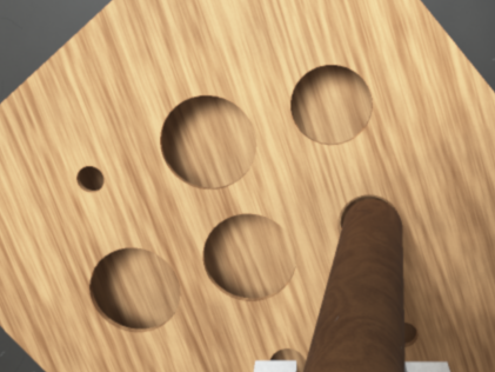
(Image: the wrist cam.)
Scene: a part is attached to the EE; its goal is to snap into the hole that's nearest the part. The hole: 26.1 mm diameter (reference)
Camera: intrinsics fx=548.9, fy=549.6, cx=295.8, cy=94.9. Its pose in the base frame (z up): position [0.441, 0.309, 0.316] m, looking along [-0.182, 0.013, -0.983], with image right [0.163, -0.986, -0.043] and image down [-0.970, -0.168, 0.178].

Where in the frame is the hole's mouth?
[368, 224]
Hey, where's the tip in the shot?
[372, 227]
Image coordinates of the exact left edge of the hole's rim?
[341, 229]
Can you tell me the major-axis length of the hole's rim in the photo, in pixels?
57
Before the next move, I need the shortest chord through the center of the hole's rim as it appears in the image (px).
53
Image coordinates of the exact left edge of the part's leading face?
[344, 231]
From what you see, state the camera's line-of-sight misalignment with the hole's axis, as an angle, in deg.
24
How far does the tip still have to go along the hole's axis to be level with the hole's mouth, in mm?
10.7 mm
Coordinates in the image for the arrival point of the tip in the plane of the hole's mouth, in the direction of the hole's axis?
[370, 217]
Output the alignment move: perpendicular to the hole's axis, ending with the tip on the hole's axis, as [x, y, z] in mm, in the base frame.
[-3.3, 0.1, 0.0]
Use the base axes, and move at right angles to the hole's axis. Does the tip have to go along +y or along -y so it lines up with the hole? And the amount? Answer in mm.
0.1 mm +y
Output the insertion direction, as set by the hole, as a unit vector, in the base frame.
[0.00, 0.00, -1.00]
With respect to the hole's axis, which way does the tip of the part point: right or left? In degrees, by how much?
7° right
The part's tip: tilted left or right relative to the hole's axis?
Right
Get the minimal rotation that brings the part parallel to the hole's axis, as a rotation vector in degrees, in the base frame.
[8, -1, 0]
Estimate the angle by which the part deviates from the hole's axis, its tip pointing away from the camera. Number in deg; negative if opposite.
4
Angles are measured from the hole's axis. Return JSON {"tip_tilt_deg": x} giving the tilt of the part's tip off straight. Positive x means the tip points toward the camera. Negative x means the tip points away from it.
{"tip_tilt_deg": -4}
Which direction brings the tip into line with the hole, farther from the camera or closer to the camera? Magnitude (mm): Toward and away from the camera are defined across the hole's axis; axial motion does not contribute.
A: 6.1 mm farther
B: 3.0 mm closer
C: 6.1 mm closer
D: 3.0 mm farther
D
